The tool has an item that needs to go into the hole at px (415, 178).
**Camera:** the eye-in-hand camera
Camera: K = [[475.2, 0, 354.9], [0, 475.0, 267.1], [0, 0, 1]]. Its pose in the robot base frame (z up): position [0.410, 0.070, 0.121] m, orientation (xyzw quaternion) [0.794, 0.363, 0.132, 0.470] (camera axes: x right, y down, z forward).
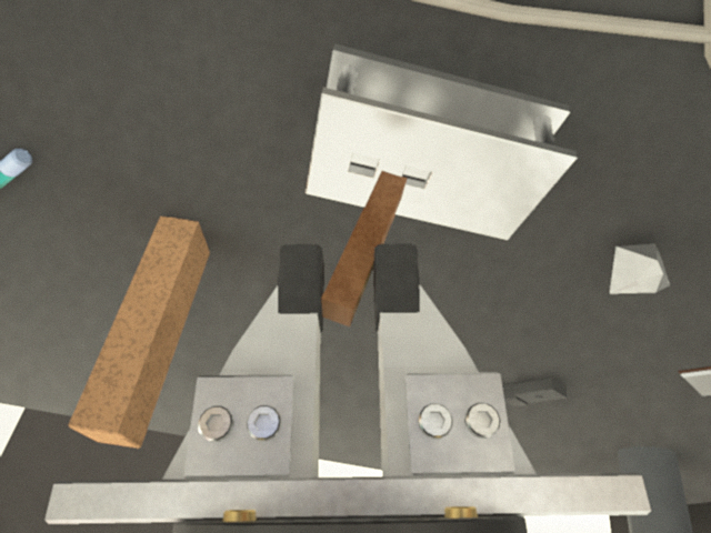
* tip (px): (392, 184)
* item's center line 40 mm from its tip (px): (340, 302)
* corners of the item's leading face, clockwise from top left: (381, 170), (407, 178), (402, 197), (377, 189)
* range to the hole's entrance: 14.6 cm
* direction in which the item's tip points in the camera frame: [0.32, -0.74, 0.59]
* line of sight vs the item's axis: 42.8 degrees
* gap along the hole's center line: 14 mm
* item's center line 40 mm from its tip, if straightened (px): (375, 320)
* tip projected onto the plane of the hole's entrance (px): (396, 147)
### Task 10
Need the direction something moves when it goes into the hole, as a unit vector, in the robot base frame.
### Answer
[0.00, 0.00, -1.00]
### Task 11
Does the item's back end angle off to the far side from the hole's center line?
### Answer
no
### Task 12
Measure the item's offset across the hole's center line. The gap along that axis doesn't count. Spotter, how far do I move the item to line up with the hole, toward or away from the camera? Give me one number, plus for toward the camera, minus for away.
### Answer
-12 mm
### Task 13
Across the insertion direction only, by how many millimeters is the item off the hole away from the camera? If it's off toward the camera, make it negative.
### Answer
-12 mm
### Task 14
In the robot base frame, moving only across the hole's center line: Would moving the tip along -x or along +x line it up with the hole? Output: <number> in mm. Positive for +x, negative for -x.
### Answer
13
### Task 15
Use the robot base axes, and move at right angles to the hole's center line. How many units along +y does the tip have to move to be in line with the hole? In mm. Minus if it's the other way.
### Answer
-4
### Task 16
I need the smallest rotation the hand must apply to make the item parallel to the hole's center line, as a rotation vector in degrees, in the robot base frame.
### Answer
[-3, 13, 0]
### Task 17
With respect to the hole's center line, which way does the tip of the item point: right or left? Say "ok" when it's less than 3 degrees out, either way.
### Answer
right
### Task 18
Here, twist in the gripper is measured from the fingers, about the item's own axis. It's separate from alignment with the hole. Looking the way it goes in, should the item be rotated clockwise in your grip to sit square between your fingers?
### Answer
No
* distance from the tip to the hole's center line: 13 mm
